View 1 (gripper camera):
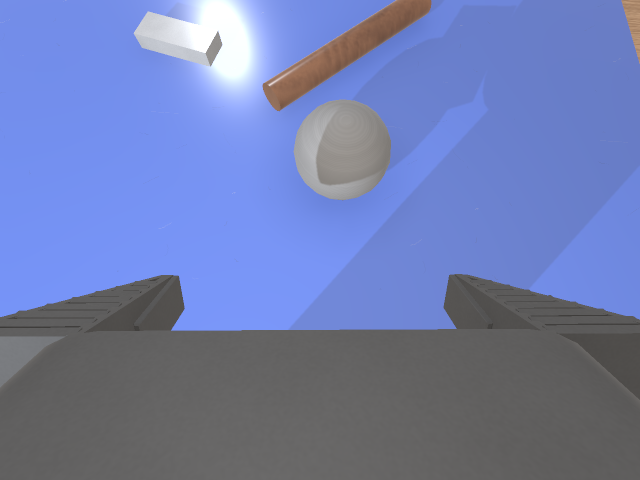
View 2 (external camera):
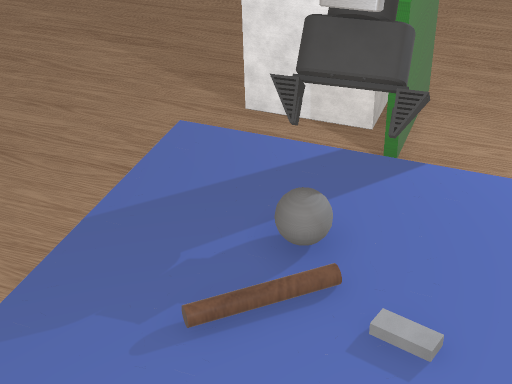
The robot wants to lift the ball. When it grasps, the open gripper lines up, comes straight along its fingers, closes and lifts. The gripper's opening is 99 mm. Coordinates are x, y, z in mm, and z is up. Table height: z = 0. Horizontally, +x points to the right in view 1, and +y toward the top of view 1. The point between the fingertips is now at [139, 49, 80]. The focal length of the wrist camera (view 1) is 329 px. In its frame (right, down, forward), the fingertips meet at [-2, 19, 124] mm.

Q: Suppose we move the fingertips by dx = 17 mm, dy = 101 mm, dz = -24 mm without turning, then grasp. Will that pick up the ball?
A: No.

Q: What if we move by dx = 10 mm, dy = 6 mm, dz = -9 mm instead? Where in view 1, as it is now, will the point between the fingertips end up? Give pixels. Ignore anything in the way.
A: [338, 280]

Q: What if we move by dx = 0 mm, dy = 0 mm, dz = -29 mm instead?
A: [314, 301]

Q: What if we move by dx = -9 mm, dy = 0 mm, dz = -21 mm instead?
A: [293, 298]

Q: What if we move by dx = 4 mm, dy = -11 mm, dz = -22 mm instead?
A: [323, 325]

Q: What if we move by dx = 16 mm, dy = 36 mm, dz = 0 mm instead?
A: [354, 204]

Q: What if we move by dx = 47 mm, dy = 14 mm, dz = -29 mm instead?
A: [414, 272]

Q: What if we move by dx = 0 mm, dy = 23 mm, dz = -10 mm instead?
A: [315, 240]

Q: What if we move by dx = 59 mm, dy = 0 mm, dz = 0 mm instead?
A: [470, 291]
